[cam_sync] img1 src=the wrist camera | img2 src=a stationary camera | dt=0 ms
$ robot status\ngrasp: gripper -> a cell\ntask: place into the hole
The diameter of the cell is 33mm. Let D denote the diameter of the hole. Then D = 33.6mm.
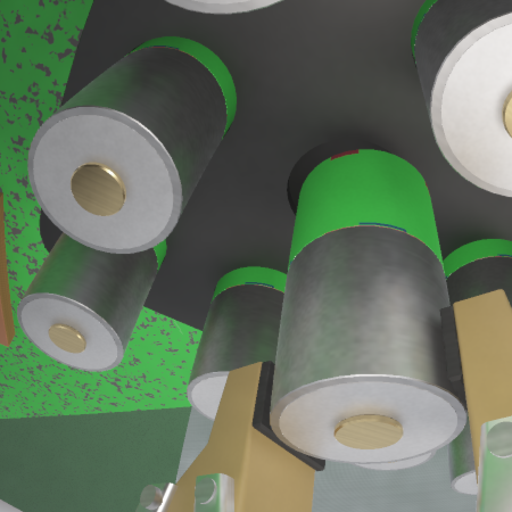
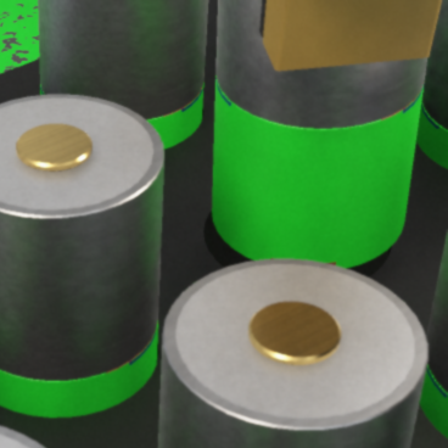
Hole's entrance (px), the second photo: (296,234)
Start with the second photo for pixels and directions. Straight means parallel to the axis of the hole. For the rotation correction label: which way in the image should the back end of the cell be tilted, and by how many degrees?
Right, 2°
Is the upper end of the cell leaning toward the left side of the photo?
Yes
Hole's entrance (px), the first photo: (349,194)
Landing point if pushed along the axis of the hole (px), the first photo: (365,188)
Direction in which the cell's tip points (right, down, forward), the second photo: [0.09, 0.73, 0.68]
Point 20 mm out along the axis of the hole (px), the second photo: (307,141)
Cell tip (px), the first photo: (364,205)
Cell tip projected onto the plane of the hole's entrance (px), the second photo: (302,249)
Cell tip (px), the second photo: (307,214)
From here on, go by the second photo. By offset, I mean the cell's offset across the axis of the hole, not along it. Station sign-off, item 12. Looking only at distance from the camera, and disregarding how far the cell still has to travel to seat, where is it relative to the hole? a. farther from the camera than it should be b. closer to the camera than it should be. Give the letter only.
b
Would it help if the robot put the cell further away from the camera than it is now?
Yes
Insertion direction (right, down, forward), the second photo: [0.06, 0.74, 0.67]
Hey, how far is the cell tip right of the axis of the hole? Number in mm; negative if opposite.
1.4
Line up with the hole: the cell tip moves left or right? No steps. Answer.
Left
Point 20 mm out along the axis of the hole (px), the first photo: (345,241)
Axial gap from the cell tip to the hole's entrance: 8.0 mm
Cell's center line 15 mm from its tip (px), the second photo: (313,142)
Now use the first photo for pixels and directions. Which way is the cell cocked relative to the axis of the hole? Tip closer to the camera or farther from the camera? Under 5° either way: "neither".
neither
